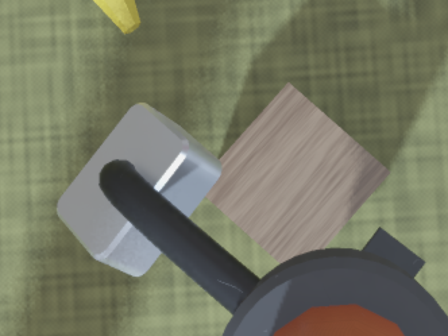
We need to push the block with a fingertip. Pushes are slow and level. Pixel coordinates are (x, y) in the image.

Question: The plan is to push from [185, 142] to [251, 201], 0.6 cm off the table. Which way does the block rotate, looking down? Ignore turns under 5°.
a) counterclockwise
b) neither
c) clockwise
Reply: a
